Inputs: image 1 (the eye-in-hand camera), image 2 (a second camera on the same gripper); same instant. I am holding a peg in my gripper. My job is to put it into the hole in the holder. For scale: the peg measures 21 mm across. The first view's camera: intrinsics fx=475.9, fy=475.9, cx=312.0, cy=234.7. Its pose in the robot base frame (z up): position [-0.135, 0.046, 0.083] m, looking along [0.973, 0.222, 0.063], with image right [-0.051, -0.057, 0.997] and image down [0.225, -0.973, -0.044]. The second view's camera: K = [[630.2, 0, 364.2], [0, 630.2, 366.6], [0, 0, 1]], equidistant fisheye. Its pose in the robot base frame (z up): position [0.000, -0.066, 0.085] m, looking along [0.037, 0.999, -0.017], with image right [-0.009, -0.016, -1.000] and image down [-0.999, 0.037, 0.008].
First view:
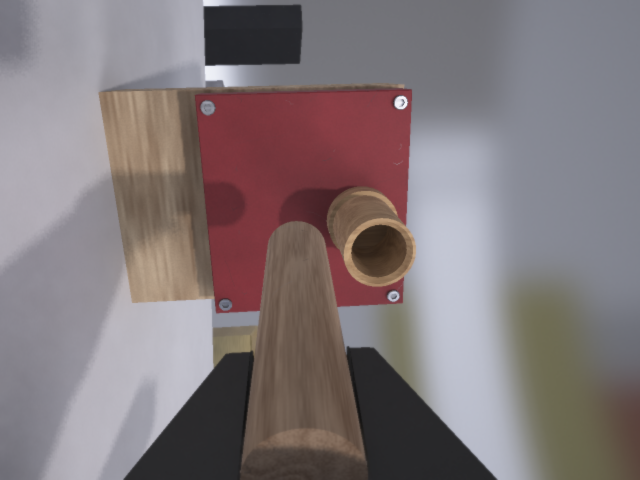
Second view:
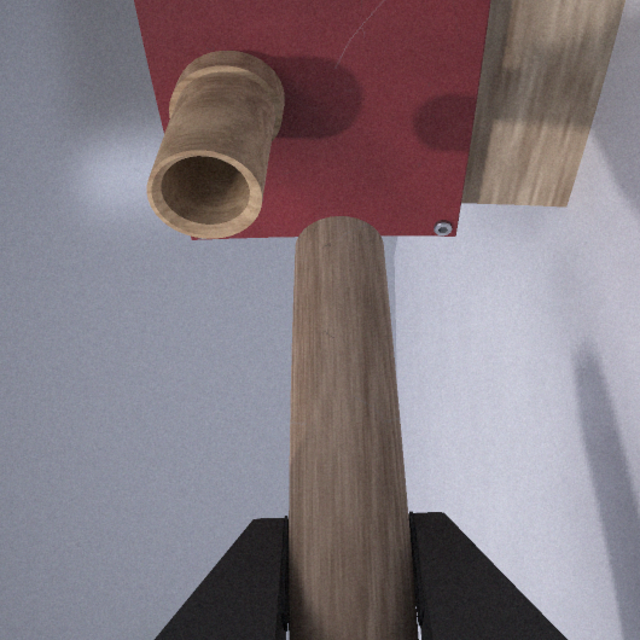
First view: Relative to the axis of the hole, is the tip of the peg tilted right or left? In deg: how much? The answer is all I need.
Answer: right, 2°
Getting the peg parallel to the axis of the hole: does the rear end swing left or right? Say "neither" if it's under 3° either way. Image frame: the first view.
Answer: neither
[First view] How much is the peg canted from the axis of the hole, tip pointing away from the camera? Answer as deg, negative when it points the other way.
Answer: -1
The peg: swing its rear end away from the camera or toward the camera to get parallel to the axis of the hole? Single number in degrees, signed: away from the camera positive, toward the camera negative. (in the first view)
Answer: -1
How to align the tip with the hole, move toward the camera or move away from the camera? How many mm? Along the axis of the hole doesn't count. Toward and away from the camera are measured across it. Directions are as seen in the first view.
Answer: away, 17.9 mm
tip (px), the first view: (296, 248)
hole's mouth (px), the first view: (380, 253)
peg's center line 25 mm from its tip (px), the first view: (297, 278)
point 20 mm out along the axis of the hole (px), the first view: (391, 273)
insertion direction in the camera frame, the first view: [-0.07, -0.32, 0.94]
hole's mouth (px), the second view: (203, 197)
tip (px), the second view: (339, 249)
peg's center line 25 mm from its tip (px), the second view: (342, 332)
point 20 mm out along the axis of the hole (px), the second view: (190, 255)
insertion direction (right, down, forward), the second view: [-0.02, -0.83, 0.56]
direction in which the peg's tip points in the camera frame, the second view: [-0.05, -0.81, 0.58]
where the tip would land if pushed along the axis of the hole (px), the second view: (340, 216)
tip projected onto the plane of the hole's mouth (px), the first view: (295, 238)
